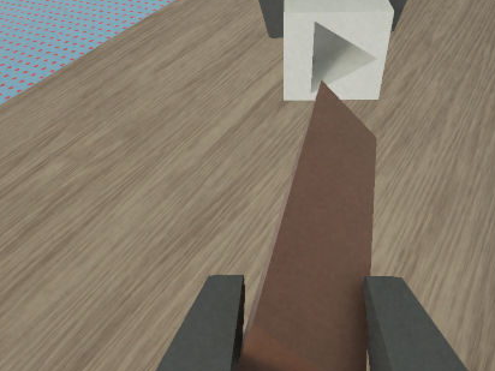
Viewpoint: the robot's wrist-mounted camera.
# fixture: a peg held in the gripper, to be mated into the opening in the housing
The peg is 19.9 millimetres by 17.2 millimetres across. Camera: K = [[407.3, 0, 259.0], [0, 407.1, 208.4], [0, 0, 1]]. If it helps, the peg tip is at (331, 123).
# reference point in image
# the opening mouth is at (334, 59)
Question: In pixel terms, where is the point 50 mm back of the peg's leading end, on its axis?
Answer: (298, 285)
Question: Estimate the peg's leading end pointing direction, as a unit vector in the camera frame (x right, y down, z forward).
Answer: [0.23, -0.66, 0.72]
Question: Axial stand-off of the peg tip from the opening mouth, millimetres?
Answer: 36.7 mm
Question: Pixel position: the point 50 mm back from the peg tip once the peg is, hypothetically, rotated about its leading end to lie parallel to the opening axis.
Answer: (353, 296)
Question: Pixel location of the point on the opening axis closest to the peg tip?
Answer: (345, 123)
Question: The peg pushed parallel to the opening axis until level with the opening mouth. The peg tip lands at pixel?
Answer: (323, 59)
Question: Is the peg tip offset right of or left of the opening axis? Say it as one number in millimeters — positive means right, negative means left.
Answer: -3.2
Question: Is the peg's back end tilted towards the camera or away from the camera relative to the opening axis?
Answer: towards
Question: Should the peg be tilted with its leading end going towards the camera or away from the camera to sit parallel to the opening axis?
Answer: towards
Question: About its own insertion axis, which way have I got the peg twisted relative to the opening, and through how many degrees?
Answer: Clockwise, through 14 degrees.
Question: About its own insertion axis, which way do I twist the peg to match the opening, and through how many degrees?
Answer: Counterclockwise, through 14 degrees.
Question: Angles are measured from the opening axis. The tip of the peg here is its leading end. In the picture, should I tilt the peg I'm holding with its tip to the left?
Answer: Yes
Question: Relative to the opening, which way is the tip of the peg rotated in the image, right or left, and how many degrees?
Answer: Right, 9 degrees
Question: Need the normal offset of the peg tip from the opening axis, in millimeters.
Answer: 3.3 mm
